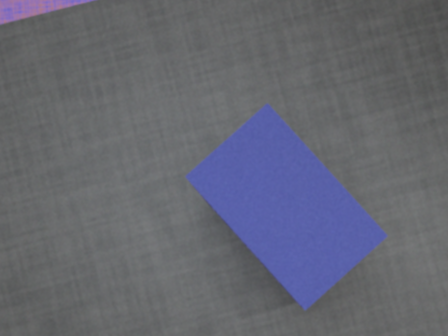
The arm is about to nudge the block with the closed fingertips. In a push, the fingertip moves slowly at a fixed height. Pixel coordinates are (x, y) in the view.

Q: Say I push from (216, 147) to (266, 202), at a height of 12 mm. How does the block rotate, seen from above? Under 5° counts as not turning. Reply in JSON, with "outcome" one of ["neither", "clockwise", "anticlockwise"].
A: {"outcome": "neither"}
